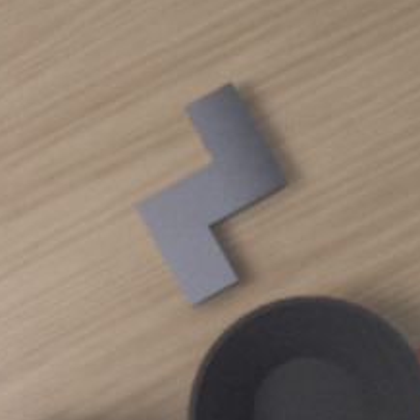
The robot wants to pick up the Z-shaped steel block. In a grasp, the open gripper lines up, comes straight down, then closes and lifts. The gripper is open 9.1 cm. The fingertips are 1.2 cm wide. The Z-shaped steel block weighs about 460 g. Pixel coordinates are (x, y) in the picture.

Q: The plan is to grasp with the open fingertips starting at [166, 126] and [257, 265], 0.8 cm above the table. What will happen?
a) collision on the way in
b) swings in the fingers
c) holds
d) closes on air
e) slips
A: c
